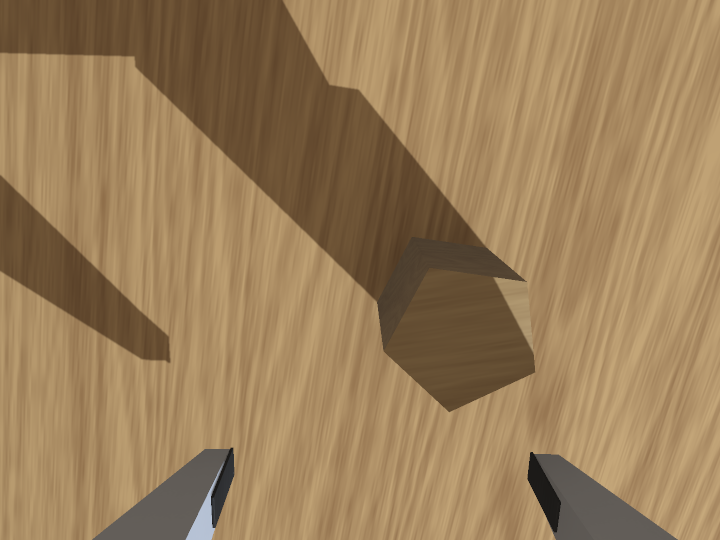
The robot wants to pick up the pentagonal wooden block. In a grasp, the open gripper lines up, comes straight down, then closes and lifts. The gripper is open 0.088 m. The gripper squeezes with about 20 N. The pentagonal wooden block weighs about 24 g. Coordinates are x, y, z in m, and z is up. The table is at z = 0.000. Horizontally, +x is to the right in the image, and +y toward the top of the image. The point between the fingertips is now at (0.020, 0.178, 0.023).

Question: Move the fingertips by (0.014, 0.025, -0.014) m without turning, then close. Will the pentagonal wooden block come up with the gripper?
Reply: No.

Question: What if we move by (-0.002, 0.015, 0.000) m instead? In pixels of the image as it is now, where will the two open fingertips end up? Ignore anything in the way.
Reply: (223, 415) and (524, 420)

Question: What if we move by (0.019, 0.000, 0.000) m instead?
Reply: (297, 460) and (591, 465)

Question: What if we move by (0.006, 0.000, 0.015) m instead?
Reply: (245, 493) and (569, 498)

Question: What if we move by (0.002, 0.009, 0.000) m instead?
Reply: (239, 435) and (537, 439)

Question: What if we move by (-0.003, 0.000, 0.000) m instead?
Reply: (224, 460) and (519, 465)
